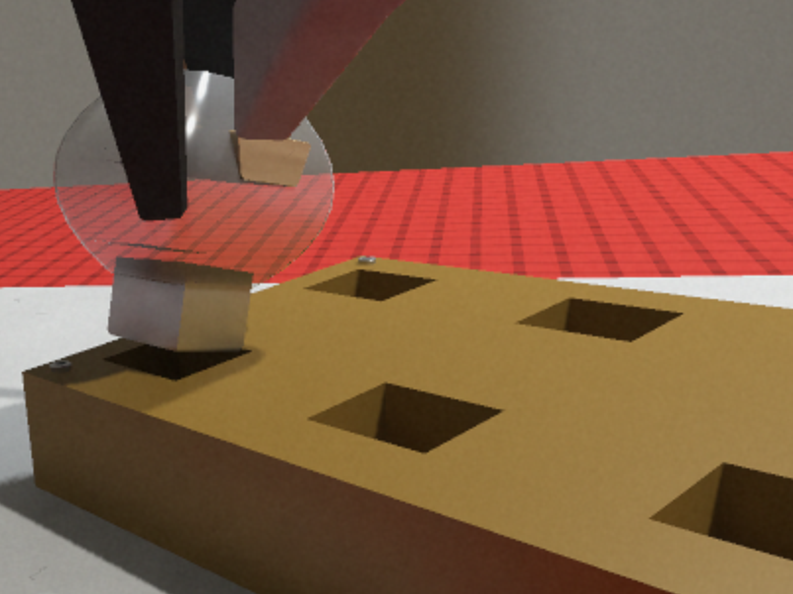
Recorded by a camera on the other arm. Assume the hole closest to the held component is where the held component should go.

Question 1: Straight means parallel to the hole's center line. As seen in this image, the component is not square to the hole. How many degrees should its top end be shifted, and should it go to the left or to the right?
11 degrees, to the left
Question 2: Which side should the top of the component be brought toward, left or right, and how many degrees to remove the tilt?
Left, 11°
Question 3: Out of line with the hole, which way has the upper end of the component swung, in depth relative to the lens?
Away from the lens
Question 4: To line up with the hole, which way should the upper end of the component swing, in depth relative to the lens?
Toward the lens
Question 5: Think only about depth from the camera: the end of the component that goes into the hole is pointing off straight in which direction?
Toward the camera
